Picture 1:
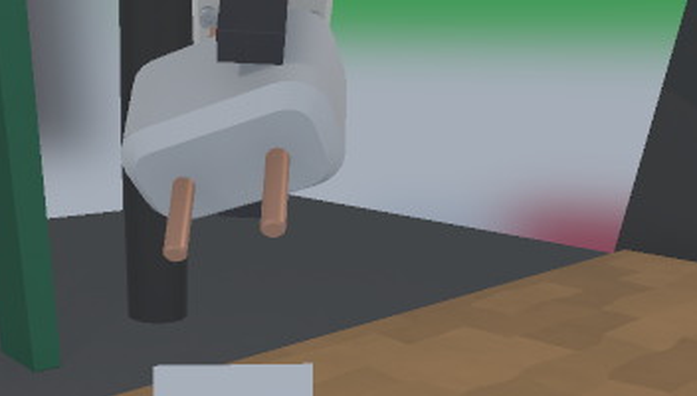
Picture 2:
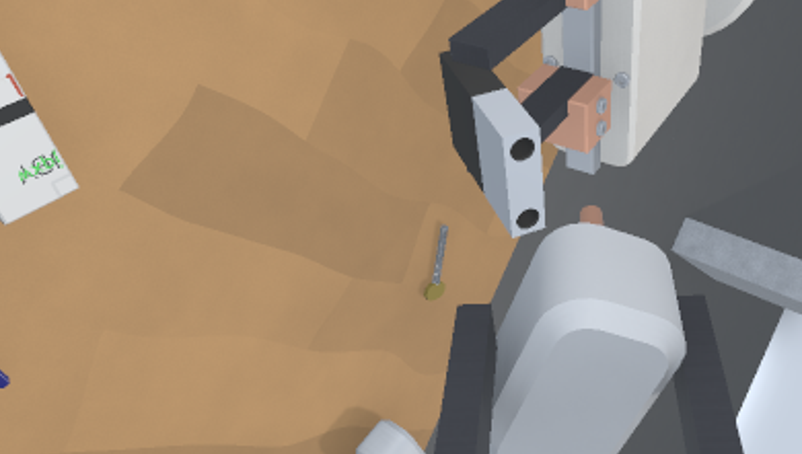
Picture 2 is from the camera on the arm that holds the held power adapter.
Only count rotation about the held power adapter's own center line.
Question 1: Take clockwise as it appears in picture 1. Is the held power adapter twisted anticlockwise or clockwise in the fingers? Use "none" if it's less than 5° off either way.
Anticlockwise

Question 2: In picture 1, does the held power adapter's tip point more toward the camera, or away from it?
Toward
